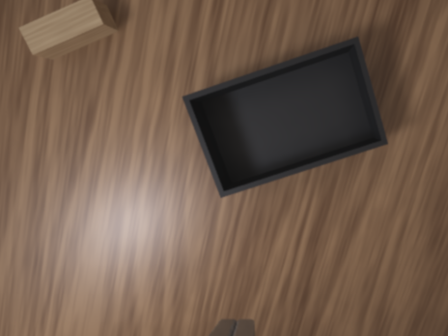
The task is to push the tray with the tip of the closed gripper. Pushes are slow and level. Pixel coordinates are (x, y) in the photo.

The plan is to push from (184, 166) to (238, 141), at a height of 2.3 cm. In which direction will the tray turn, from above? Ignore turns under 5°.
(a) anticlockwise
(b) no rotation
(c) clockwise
b
